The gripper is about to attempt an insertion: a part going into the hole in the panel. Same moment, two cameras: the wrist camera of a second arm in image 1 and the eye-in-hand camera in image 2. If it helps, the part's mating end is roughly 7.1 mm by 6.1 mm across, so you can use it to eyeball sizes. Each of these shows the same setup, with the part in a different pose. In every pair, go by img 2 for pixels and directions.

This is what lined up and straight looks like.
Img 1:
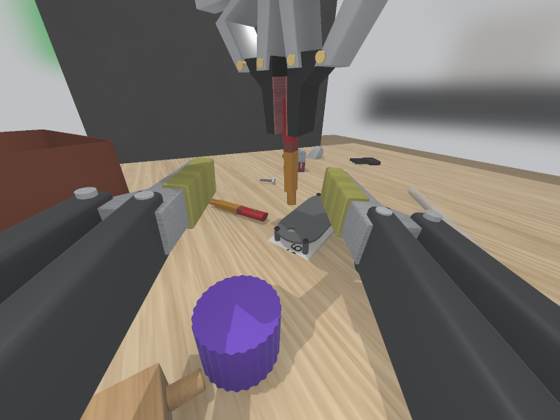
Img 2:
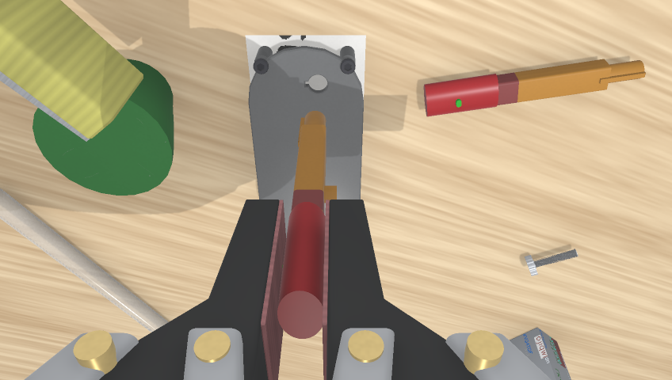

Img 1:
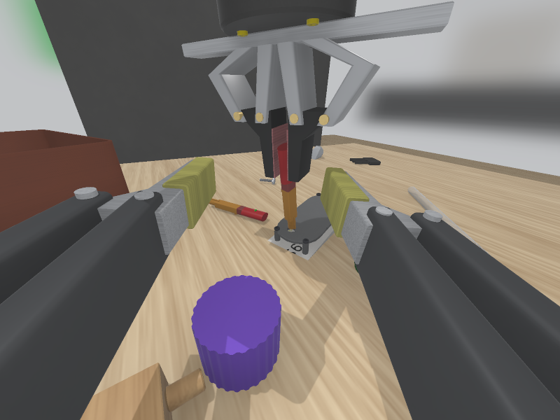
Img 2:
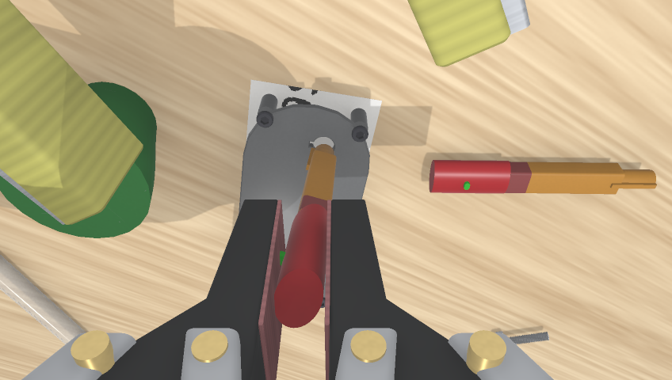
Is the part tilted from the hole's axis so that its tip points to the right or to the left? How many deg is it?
3° right
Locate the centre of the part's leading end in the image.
(323, 153)
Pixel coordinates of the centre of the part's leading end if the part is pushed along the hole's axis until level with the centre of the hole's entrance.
(324, 150)

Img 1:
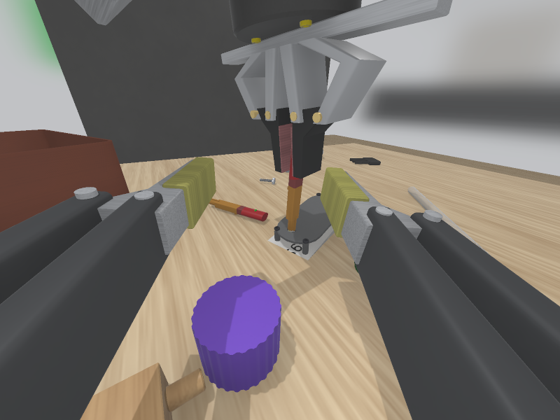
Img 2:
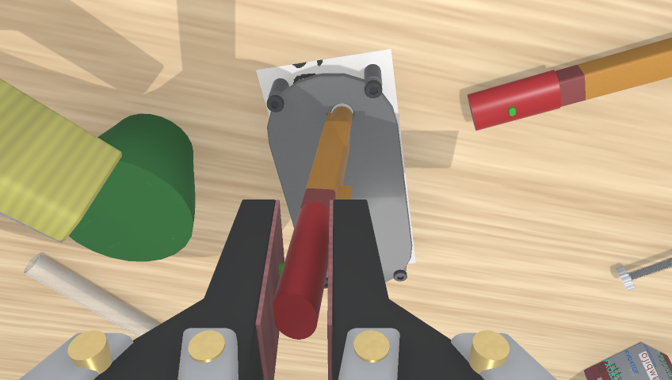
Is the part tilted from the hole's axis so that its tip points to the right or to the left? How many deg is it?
5° right
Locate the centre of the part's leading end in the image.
(342, 115)
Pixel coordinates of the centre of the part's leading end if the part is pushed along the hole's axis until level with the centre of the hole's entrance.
(342, 114)

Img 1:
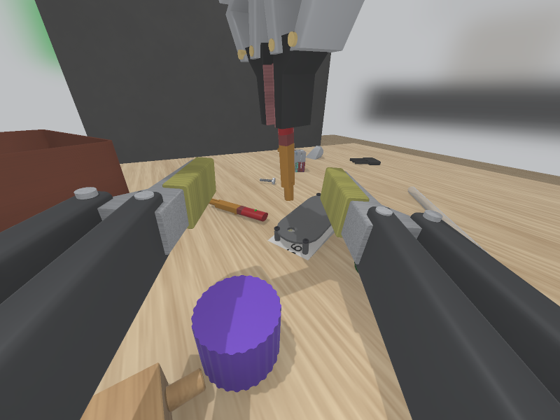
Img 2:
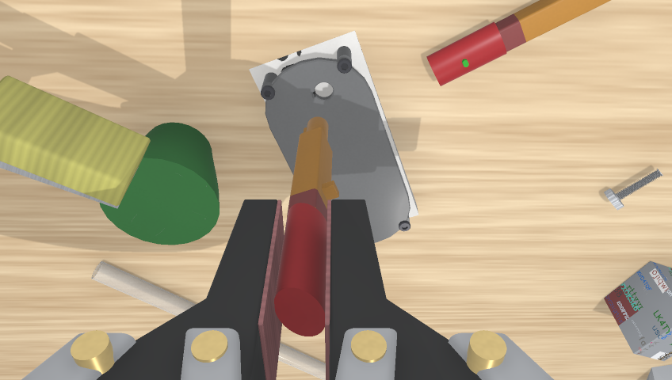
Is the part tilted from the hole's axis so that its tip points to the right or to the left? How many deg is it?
1° right
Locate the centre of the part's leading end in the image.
(317, 125)
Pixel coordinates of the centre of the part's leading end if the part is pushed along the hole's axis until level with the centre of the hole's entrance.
(320, 83)

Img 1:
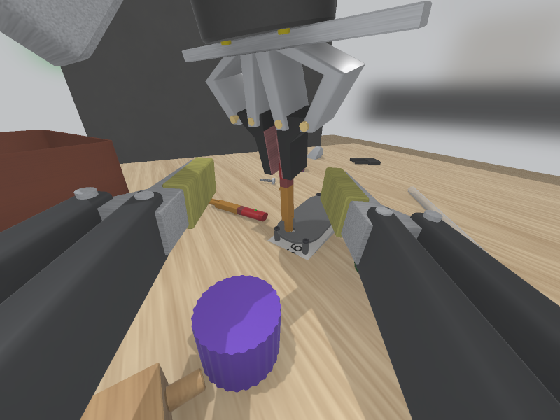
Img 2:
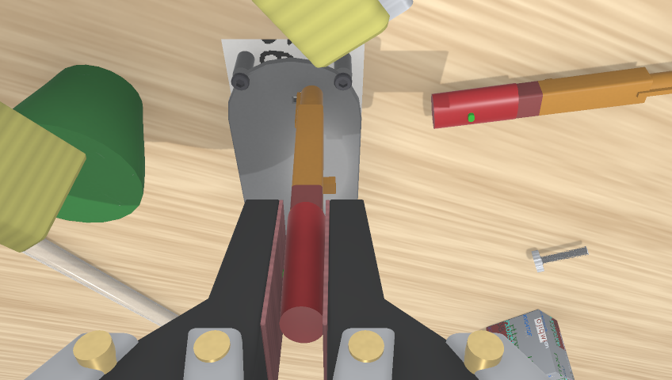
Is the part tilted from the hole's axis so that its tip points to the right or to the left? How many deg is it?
1° left
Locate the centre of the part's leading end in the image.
(311, 94)
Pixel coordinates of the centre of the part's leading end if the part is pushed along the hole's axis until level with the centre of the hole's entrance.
(312, 93)

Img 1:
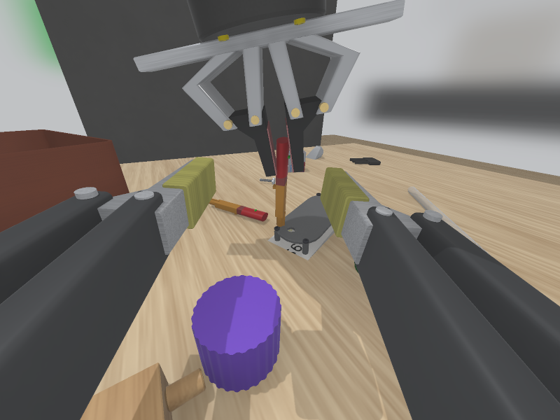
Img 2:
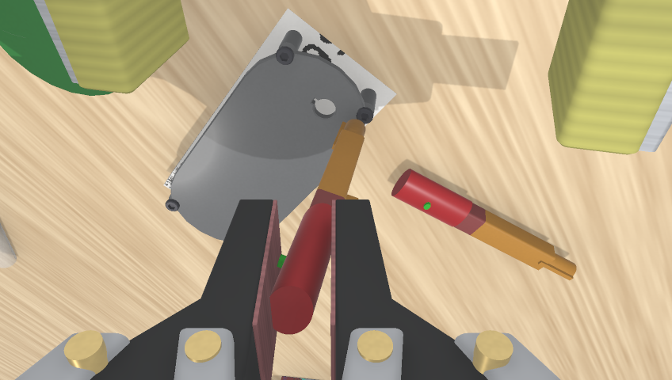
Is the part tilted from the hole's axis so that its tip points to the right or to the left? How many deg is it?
4° right
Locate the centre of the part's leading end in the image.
(355, 128)
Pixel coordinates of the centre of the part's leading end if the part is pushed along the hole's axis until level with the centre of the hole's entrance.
(356, 124)
